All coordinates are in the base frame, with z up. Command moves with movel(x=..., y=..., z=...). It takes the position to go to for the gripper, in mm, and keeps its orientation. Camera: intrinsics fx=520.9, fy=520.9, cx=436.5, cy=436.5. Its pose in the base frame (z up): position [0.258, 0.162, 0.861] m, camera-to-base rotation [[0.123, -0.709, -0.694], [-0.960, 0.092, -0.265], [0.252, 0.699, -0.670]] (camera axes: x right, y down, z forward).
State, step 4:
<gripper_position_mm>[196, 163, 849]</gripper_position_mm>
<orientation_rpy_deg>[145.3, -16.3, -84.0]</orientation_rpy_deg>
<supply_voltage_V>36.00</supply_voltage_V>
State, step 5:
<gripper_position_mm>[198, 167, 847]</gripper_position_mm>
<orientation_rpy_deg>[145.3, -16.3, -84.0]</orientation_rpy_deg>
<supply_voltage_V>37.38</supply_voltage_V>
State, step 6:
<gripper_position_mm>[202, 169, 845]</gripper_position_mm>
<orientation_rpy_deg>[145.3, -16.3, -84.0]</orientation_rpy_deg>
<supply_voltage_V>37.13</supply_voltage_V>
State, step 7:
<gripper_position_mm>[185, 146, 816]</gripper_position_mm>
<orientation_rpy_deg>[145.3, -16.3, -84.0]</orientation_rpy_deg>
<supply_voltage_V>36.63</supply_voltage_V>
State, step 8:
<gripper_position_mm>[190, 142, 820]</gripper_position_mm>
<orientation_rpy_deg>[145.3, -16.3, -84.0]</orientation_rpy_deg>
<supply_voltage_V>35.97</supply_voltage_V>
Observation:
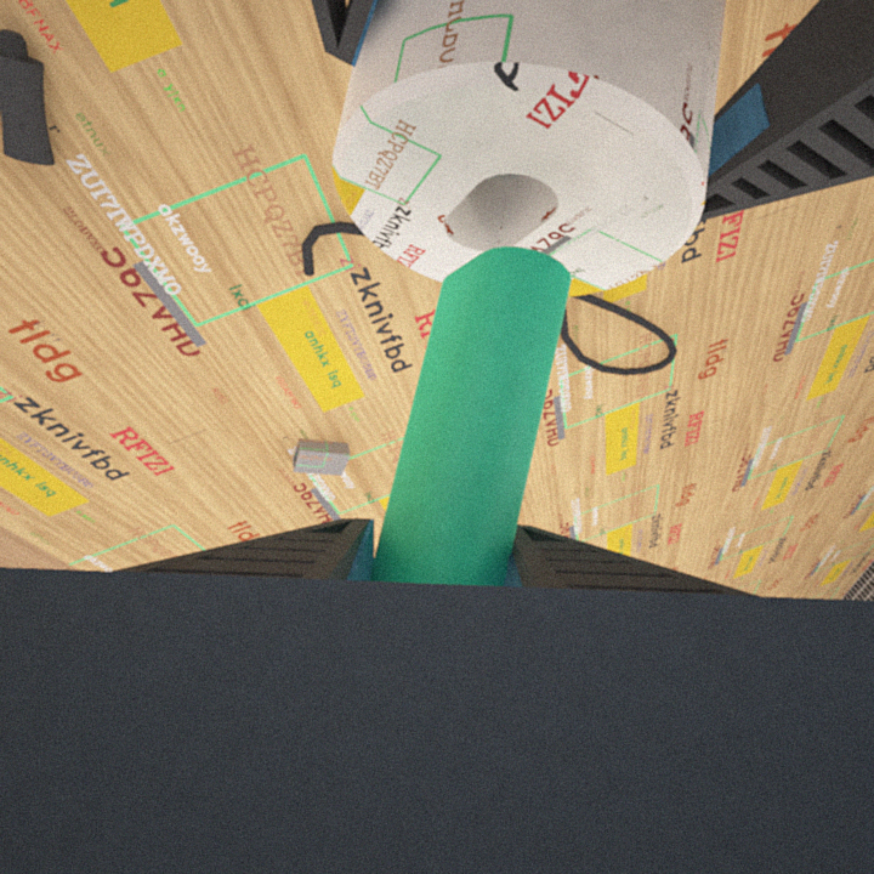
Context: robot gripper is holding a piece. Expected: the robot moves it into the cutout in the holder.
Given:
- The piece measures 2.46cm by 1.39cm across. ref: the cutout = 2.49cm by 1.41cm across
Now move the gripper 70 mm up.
movel(x=190, y=142, z=890)

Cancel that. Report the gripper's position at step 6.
[202, 169, 845]

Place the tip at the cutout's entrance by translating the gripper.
movel(x=193, y=138, z=804)
